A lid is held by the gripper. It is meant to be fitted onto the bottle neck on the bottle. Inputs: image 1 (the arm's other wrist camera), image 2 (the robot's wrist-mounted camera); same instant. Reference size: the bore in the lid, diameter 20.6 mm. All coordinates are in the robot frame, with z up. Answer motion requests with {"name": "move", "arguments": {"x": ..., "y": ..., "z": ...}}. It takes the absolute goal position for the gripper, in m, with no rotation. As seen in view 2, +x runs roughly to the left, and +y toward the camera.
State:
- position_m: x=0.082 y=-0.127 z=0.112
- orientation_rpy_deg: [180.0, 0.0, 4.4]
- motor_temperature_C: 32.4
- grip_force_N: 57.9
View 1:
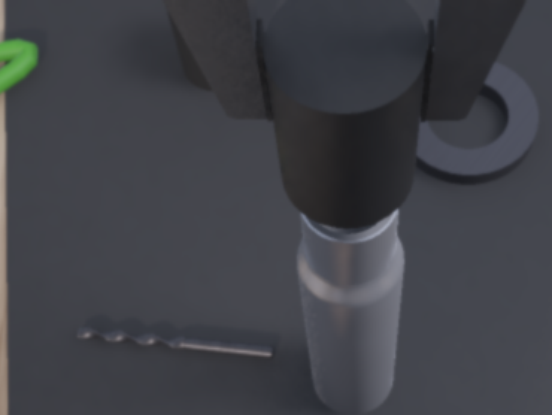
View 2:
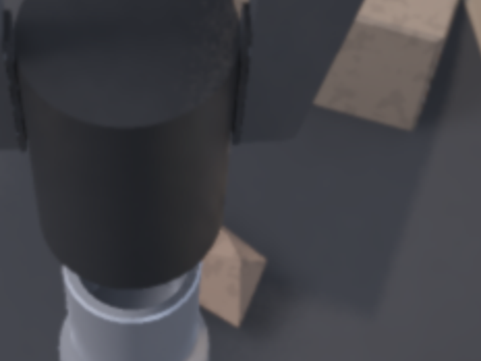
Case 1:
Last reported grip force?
57.9 N
